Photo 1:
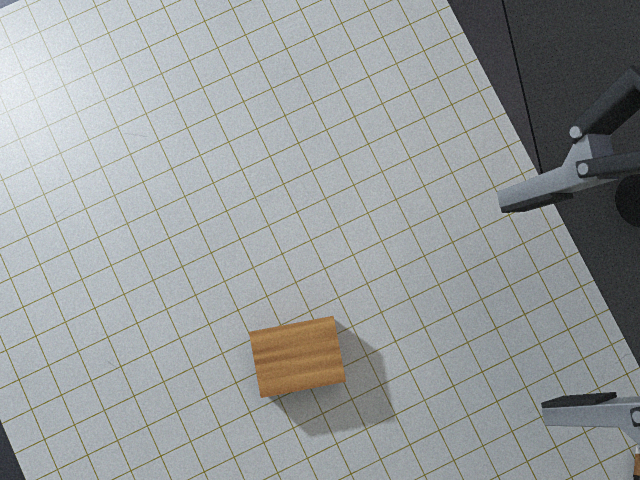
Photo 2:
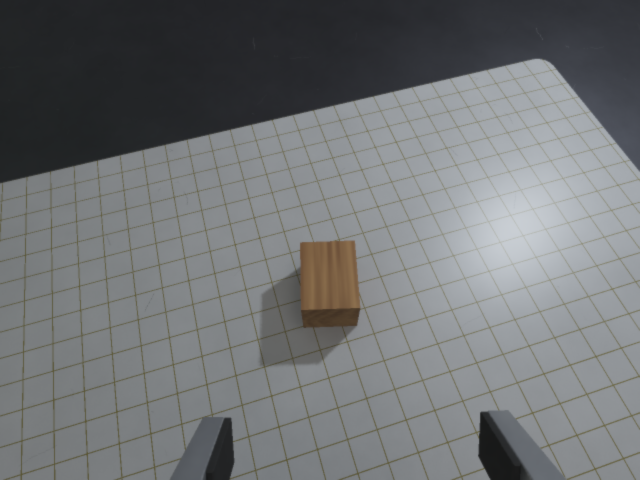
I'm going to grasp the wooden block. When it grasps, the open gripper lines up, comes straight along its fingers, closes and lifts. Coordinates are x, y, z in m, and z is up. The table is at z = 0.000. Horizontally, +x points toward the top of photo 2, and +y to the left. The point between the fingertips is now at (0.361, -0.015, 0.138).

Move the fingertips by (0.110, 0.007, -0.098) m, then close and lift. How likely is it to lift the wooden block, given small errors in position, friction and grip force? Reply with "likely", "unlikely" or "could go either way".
could go either way

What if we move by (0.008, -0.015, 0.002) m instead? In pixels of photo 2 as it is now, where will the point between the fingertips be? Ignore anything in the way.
(400, 411)

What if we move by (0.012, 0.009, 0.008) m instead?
(328, 393)

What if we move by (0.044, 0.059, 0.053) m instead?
(151, 247)

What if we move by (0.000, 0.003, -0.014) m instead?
(345, 439)

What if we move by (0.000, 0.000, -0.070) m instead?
(347, 451)

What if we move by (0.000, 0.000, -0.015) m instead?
(353, 440)

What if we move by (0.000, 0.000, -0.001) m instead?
(355, 436)
